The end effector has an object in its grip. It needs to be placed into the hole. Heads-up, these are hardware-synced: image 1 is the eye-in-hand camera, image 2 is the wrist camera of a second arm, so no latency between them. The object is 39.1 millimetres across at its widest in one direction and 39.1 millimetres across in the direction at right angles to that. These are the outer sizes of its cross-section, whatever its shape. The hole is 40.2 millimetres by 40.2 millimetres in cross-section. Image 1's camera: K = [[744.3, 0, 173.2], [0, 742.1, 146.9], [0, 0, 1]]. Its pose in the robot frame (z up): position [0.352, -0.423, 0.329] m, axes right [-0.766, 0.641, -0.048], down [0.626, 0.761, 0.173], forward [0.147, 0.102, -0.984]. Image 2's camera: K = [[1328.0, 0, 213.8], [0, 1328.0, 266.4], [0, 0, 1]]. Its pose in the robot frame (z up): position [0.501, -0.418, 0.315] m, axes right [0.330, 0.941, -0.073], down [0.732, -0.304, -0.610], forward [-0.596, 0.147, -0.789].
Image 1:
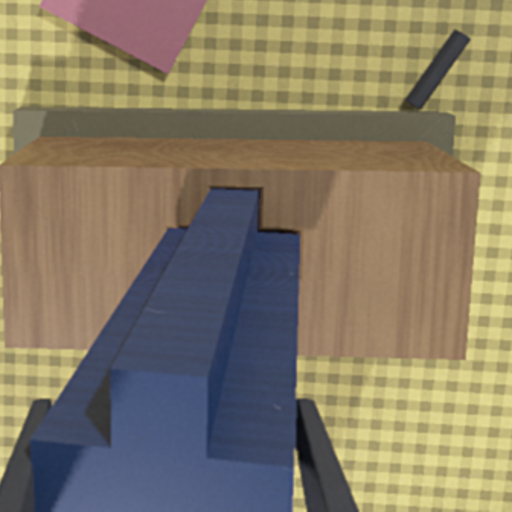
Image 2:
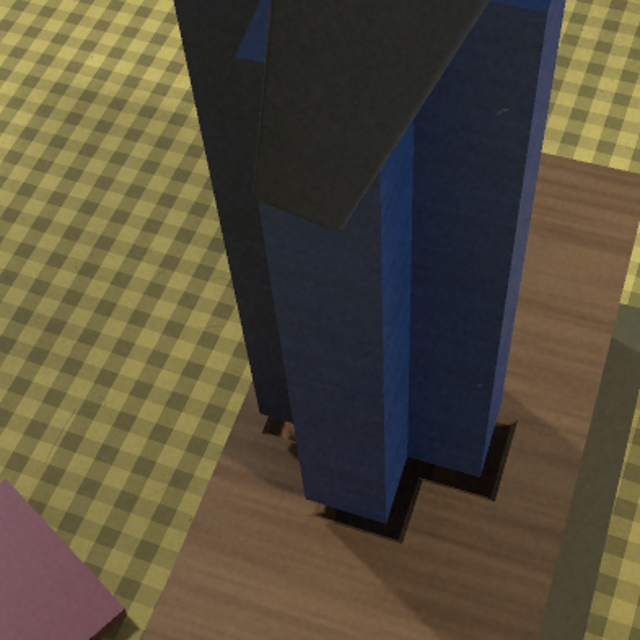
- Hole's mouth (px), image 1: [234, 253]
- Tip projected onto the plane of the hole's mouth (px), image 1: [232, 247]
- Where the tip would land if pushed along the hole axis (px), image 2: [378, 426]
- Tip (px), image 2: [379, 408]
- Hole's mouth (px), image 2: [389, 426]
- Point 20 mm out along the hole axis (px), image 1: [236, 275]
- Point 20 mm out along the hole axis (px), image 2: [392, 364]
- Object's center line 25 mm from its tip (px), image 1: [223, 283]
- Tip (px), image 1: [232, 253]
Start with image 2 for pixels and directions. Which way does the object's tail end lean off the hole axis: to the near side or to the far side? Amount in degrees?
7 degrees to the near side
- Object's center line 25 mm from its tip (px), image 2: [377, 342]
